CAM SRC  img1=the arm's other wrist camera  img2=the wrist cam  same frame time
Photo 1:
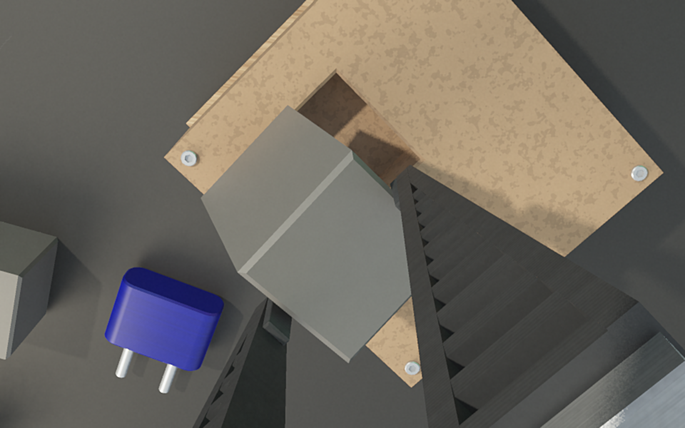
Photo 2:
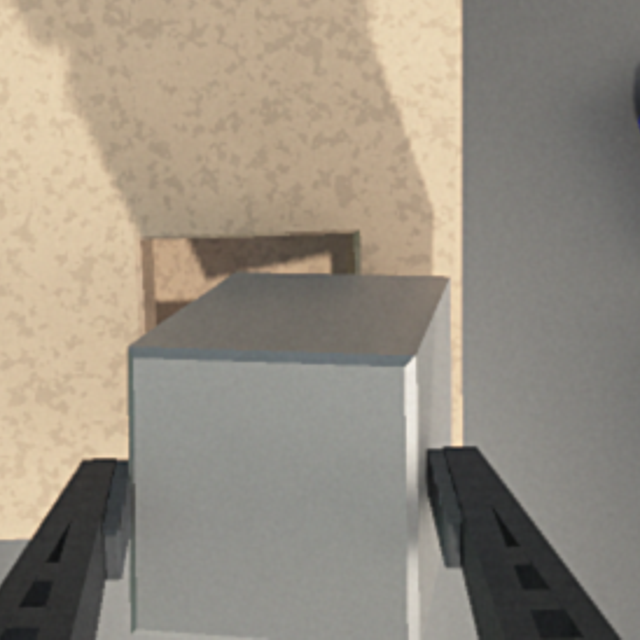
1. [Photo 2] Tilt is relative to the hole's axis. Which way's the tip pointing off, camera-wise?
Away from the camera.
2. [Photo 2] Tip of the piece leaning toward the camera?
No
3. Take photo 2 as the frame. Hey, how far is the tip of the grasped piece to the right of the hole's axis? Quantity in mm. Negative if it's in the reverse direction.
+15
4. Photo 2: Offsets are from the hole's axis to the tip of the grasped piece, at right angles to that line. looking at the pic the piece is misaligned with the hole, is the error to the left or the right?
to the right
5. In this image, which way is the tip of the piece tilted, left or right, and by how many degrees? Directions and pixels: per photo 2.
Right, 11 degrees
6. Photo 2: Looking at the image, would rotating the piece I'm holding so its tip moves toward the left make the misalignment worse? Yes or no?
No
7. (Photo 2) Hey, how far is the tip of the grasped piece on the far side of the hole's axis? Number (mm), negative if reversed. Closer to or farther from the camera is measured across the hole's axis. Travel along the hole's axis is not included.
+5
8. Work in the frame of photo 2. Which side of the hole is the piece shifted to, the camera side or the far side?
The far side, 5 mm.
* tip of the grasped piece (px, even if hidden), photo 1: [287, 190]
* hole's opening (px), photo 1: [335, 158]
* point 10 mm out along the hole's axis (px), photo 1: [335, 166]
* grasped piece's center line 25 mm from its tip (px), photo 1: [308, 214]
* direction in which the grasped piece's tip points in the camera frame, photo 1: [-0.29, -0.29, 0.91]
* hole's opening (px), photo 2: [250, 339]
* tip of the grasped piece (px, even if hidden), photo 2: [343, 380]
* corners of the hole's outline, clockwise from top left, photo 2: [139, 242], [354, 235], [358, 433], [150, 440]
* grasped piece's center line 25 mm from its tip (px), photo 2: [319, 419]
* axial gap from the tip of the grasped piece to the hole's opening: 8 mm
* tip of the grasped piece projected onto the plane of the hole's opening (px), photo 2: [340, 360]
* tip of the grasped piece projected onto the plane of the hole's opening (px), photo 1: [289, 183]
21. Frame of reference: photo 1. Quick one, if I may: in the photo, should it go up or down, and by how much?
Up, 8 mm
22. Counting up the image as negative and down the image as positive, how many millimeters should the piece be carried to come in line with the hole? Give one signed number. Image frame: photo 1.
-8 mm
